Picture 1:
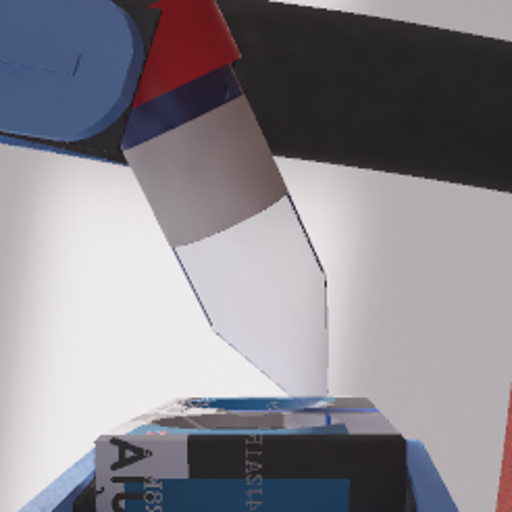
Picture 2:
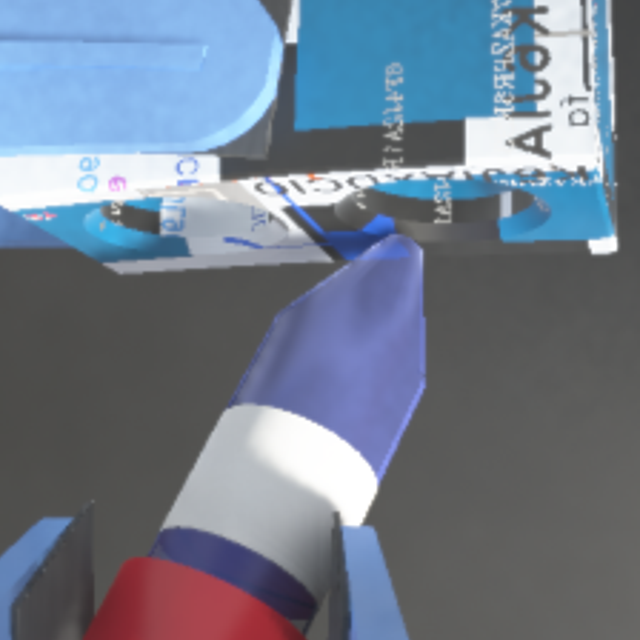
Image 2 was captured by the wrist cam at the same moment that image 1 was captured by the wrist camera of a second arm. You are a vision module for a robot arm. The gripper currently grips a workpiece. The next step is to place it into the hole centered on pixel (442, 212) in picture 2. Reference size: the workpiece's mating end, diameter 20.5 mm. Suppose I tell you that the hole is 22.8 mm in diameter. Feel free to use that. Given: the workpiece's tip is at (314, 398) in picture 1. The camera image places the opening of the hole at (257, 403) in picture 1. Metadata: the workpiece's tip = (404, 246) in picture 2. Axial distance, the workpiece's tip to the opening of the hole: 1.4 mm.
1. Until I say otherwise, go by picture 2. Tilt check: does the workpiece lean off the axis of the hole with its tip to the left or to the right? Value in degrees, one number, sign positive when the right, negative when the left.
+21
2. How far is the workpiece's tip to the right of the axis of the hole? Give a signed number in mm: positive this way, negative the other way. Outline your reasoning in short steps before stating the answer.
Tip at (404, 246), hole at (442, 212)
Gap along the axis ≈ 1.4 mm
Pushed straight in, it lands at (404, 236)
Its miss has a component of 38.3 px to the left
Scale that way ≈ 7.86 px/mm
Offset = 38.3 / 7.86 = 4.9 mm
Answer: -4.9
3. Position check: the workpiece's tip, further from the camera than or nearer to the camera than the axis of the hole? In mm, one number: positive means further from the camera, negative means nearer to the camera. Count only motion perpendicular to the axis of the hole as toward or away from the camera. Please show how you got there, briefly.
Picture 2: tip at (404, 246), hole at (442, 212)
Picture 1: tip at (314, 398), hole at (257, 403)
Let g be the gap along the axis, d the offset away from picture 2's camera, and s the offset to the right in picture 2
s ≈ -4.9 mm
In picture 2 it looks 4.6 mm out along the axis: 0.95 g + 0.3 d = 4.6
In picture 1 it looks 9.5 mm across the axis (right is positive): 0.97 d + 0.26 s = 9.5
Solving: g = 1.3 mm, d = 11.1 mm
Answer: +11.1
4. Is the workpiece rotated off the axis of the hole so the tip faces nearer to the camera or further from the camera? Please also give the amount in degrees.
21 deg further
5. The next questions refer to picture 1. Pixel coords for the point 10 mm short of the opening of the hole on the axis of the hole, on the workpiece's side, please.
(257, 346)
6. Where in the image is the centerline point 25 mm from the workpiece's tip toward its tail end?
(251, 265)
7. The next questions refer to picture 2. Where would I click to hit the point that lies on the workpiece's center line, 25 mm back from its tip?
(327, 397)
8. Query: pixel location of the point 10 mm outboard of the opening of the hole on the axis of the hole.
(442, 290)
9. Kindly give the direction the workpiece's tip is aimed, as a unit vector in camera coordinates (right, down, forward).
[0.41, -0.85, 0.32]
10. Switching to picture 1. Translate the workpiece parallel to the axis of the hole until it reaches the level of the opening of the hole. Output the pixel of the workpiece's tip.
(314, 406)
